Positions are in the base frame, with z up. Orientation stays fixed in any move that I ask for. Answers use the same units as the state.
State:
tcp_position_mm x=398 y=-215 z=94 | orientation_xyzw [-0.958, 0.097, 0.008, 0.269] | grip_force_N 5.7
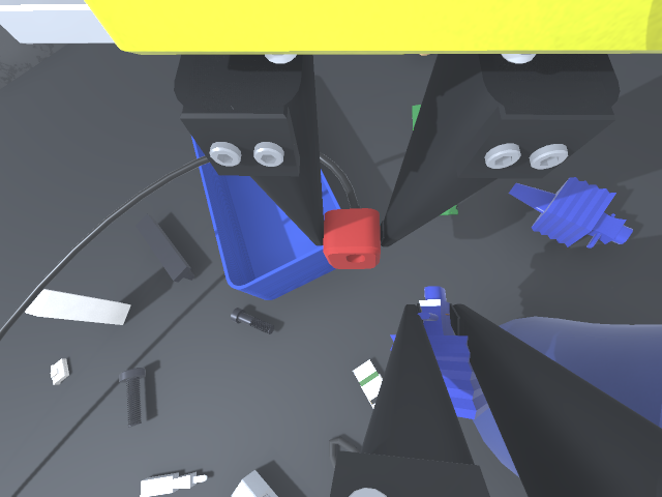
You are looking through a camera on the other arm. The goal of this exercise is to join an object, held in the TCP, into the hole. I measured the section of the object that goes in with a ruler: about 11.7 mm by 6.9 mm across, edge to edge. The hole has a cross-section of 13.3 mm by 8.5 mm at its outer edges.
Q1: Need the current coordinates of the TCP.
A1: x=398 y=-215 z=94

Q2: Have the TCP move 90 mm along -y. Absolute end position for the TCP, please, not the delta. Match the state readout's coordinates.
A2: x=398 y=-305 z=94
